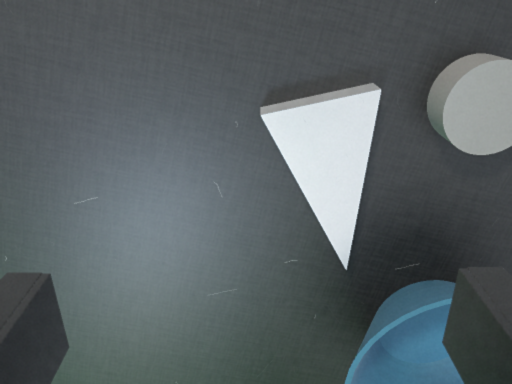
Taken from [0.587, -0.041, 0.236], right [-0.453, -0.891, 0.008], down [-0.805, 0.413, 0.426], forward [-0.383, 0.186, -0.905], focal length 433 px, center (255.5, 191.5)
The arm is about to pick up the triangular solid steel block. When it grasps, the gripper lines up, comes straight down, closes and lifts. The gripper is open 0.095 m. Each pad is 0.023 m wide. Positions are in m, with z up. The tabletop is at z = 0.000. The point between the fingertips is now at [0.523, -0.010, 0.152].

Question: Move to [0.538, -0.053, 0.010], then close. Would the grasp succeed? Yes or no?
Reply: No

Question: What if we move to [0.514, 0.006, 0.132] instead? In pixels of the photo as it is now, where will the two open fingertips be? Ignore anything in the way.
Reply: [64, 308] and [378, 304]

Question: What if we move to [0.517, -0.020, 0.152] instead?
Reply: [112, 315] and [498, 311]

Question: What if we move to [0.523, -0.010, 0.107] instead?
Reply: [114, 221] and [394, 218]

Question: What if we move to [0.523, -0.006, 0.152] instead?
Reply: [50, 316] and [435, 311]
